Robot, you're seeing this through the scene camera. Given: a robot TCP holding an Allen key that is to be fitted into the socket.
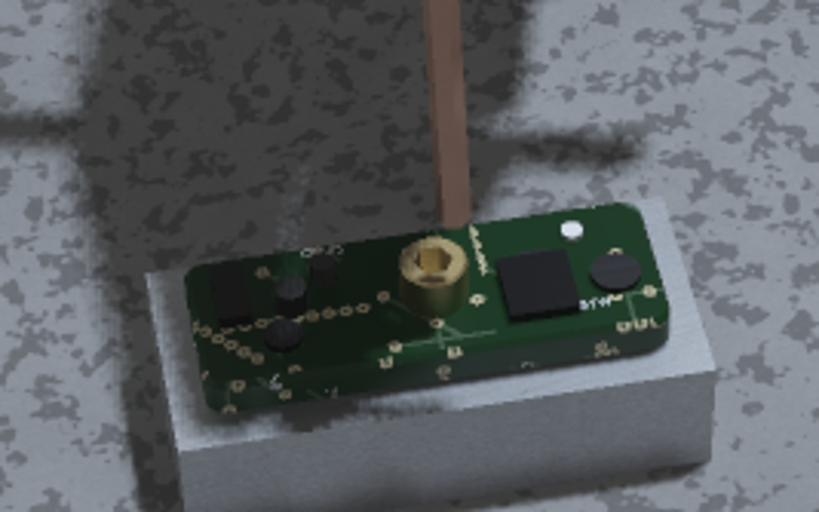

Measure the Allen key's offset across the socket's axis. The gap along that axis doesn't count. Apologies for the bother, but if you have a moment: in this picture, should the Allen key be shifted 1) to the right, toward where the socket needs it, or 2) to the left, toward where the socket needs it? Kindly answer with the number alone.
2
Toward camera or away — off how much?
3 mm toward the camera.
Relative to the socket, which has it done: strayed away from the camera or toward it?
toward
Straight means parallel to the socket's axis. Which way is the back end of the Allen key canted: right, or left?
It's canted left.
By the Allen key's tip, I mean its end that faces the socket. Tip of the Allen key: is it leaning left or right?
Right.
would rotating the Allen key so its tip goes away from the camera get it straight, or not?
yes
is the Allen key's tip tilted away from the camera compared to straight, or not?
no
